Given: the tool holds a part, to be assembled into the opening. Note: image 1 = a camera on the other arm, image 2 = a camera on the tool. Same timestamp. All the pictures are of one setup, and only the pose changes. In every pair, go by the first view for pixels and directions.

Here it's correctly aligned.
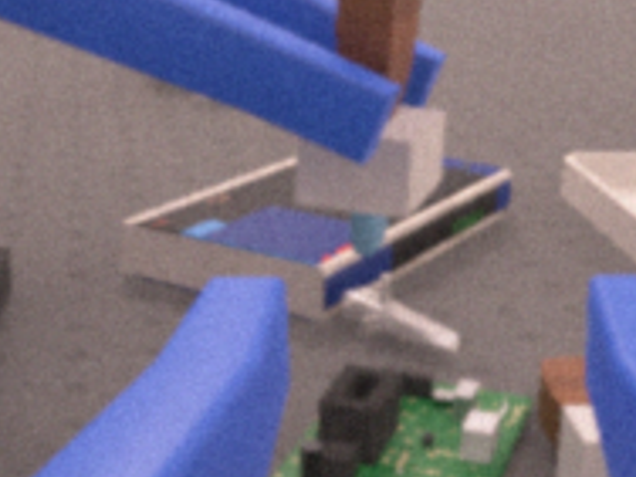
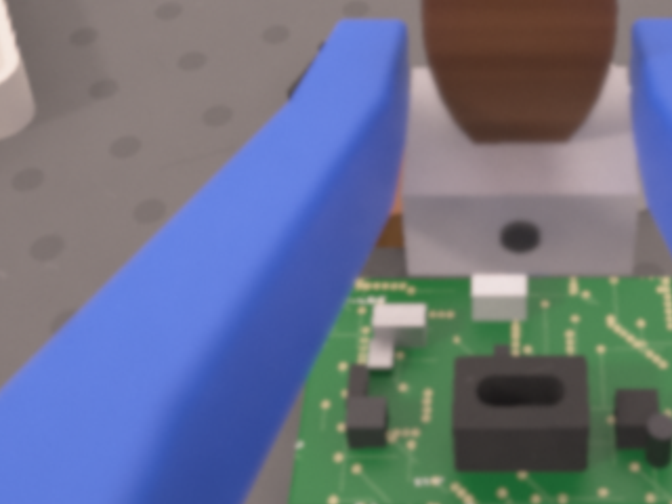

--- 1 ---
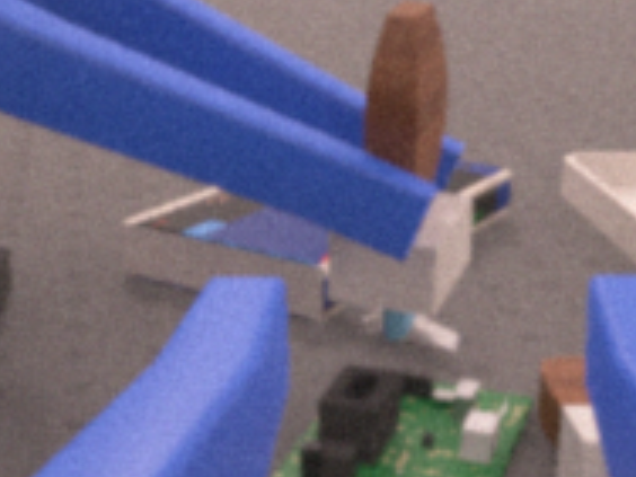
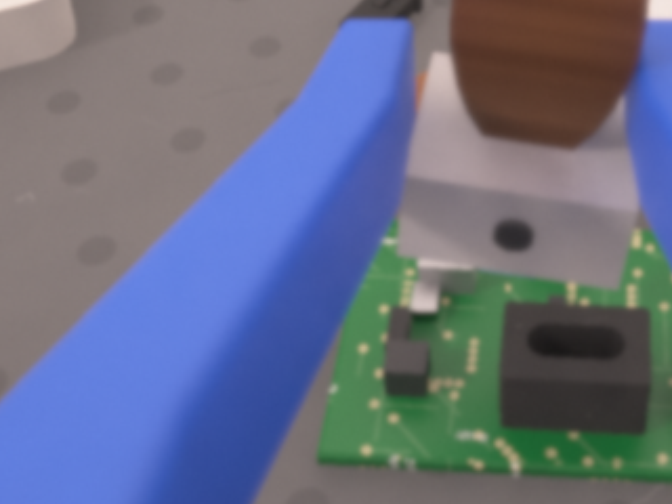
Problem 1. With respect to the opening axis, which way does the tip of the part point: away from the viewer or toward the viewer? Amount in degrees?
6° away

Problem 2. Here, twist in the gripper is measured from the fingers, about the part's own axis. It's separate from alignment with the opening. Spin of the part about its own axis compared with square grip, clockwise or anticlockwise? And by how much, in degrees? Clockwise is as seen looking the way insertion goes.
6° clockwise

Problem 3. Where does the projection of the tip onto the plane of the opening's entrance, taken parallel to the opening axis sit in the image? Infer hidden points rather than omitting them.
(397, 372)
